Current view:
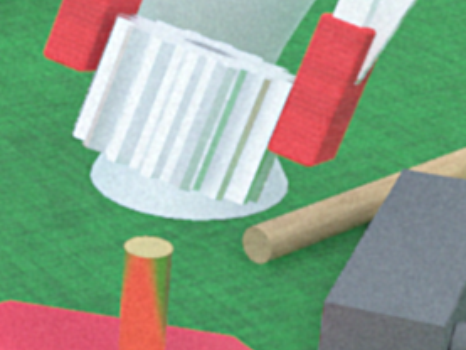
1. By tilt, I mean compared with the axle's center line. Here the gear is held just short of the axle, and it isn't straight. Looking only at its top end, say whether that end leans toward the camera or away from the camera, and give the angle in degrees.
Away from the camera, 13°

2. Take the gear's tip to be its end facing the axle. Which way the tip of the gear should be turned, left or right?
It should be turned to the right.

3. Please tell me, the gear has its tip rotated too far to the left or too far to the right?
Too far to the left.

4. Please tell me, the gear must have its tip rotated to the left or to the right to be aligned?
To the right.

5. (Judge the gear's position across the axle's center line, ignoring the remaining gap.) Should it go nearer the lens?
No

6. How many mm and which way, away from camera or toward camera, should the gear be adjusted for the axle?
11.3 mm away from the camera.

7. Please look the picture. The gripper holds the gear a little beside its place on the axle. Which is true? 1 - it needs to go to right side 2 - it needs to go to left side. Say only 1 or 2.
2

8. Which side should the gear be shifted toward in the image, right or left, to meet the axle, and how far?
Left, 1.7 mm

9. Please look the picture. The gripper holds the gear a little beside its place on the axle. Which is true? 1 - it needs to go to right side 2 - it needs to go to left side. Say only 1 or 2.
2
